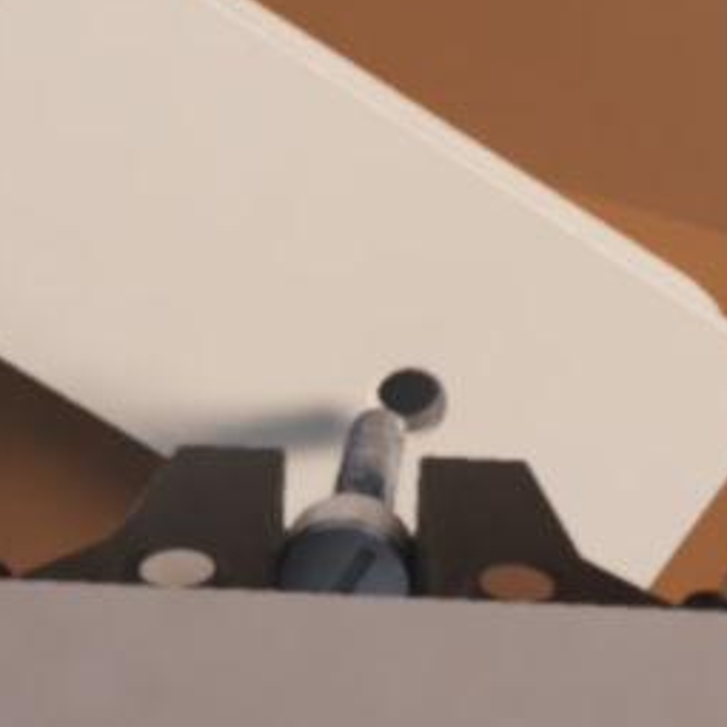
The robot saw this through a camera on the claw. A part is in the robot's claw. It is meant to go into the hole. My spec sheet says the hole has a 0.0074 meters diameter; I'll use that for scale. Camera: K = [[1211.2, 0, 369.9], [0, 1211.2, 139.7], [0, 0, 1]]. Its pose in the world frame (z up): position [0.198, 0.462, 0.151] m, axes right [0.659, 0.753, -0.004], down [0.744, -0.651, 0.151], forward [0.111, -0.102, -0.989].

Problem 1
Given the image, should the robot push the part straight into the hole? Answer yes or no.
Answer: No. Tilt the part's tail end 5 deg right, pivoting on its leading end. Move the part 3.4 mm right and 1.8 mm toward the camera. Then slide it straight in.

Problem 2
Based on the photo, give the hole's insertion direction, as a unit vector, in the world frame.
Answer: [0.00, 0.00, -1.00]

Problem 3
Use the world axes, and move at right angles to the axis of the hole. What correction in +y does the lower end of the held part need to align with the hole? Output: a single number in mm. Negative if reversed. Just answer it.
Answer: 3.8

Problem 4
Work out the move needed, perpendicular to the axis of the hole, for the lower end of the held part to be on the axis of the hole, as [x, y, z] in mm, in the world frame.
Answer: [0.7, 3.8, 0.0]

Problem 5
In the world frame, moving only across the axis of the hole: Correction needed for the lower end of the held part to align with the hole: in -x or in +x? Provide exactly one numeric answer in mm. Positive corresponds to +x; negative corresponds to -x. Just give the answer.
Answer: 0.7

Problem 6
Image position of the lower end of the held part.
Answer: [377, 433]

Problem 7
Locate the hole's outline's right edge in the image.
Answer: [442, 401]

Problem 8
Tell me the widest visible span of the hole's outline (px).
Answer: 68 px

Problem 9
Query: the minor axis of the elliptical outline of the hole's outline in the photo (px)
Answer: 65 px

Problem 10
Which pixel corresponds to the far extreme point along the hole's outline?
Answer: [409, 435]

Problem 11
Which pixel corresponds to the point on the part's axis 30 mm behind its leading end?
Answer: [347, 572]

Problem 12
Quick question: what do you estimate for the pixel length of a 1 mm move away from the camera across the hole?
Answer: 8.8

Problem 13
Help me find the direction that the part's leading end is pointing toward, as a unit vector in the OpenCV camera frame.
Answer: [0.09, -0.14, 0.99]

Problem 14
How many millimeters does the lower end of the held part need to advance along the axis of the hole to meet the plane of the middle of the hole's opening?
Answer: 3.6 mm

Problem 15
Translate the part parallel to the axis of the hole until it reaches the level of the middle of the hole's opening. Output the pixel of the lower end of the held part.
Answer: [377, 420]
